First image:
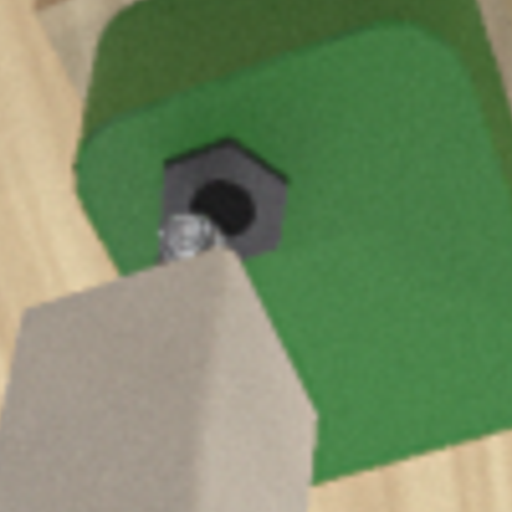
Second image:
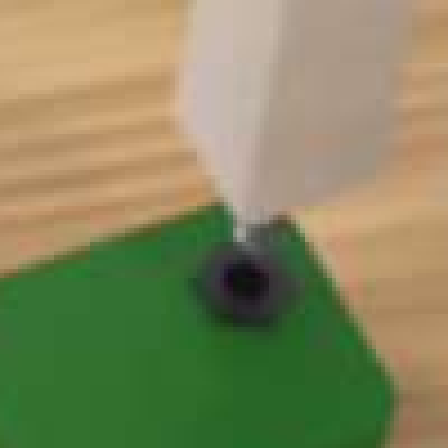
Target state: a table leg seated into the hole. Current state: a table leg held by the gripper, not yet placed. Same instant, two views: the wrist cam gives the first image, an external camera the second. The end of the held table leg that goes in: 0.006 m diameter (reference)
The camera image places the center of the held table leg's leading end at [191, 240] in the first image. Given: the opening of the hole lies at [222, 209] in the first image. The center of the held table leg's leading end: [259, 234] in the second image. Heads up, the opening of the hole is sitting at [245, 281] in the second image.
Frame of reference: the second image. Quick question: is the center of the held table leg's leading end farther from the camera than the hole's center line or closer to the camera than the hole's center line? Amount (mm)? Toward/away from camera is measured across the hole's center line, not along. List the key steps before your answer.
The second image: tip at [259, 234], hole at [245, 281]
The first image: tip at [191, 240], hole at [222, 209]
Let g be the gap along the axis, d the offset away from the second image's camera, and s the offset to the right in the second image
s ≈ 0.3 mm
In the second image it looks 6.0 mm out along the axis: 0.59 g + 0.81 d = 6.0
In the first image it looks -2.6 mm across the axis (right is positive): -0.99 d + 0.17 s = -2.6
Solving: g = 6.5 mm, d = 2.7 mm
Final answer: 2.7 mm farther
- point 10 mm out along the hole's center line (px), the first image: [216, 272]
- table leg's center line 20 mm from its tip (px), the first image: [170, 381]
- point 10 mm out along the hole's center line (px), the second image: [256, 234]
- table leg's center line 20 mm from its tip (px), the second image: [279, 135]
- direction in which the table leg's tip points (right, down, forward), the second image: [-0.15, 0.50, 0.86]
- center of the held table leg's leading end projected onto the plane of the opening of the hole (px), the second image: [252, 264]
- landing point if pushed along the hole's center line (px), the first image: [196, 199]
